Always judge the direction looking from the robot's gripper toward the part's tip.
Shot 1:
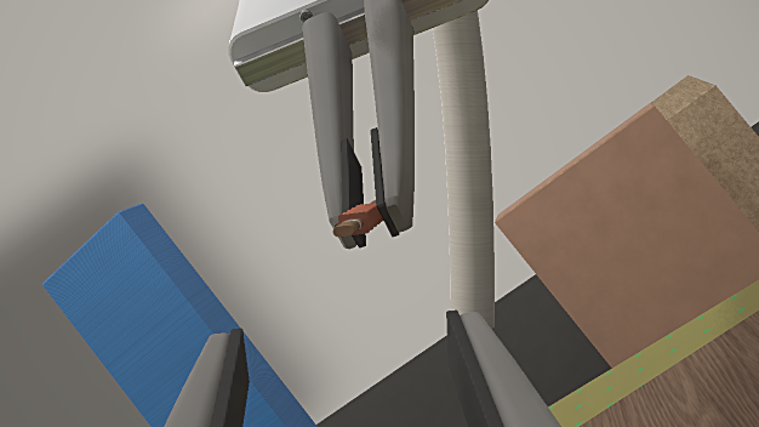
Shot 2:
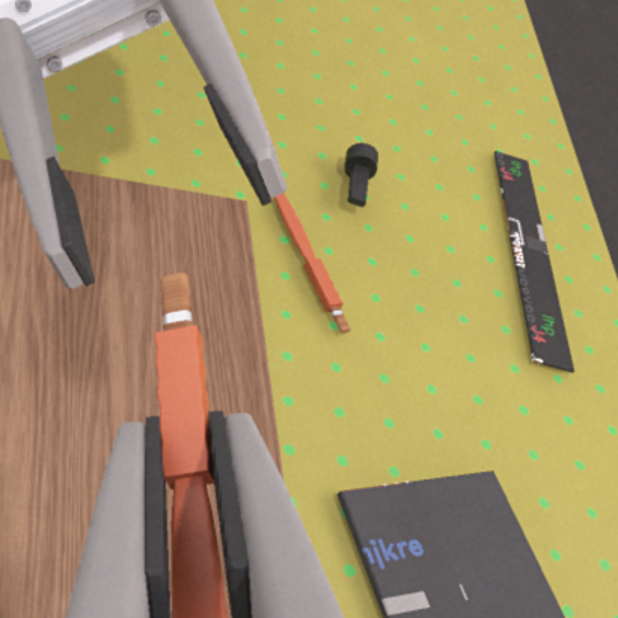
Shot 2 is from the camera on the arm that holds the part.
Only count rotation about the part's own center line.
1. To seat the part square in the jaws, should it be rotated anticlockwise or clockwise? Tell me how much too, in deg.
11 degrees clockwise
